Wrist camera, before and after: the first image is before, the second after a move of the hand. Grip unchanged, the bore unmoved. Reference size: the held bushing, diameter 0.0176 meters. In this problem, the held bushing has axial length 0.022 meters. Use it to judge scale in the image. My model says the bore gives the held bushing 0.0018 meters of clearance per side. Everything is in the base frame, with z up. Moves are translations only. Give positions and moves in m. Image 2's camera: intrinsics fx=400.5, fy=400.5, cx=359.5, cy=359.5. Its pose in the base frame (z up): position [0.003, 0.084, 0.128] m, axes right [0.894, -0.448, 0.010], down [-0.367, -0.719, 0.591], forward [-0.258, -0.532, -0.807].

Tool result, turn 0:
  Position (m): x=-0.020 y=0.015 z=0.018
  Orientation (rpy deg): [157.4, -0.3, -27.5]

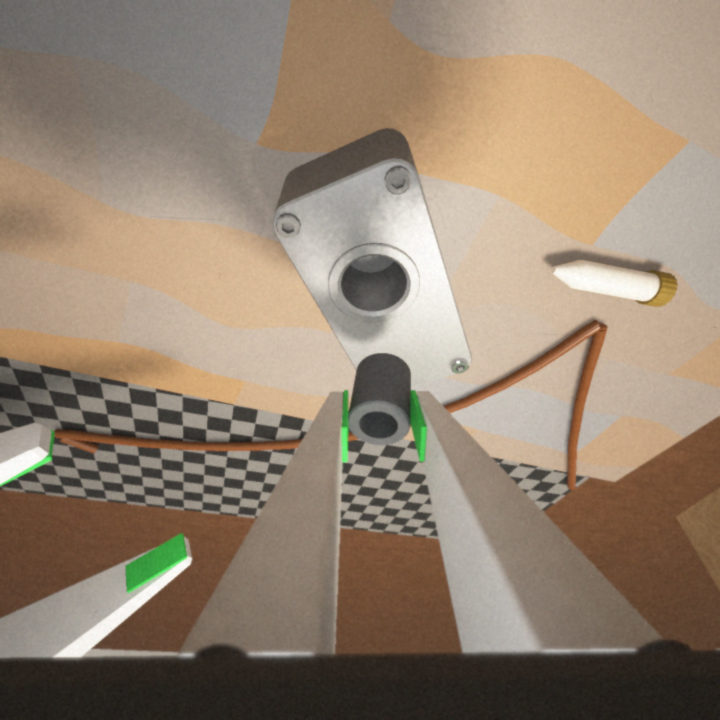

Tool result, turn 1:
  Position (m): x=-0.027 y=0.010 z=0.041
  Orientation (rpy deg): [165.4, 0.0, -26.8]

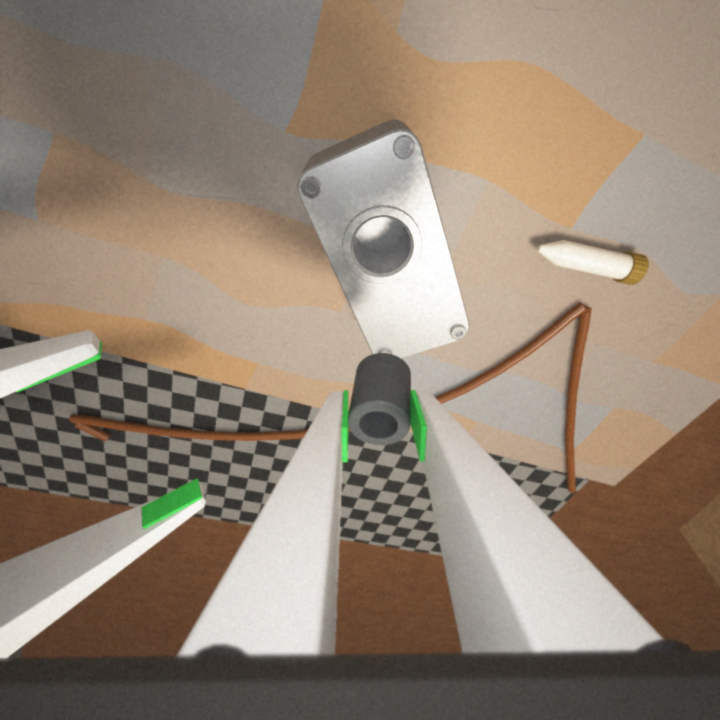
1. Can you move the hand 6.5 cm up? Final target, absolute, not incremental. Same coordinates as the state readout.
x=-0.027 y=0.010 z=0.106
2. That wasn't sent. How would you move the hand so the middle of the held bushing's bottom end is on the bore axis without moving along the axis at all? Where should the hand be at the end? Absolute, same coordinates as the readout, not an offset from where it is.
x=-0.014 y=0.032 z=0.041
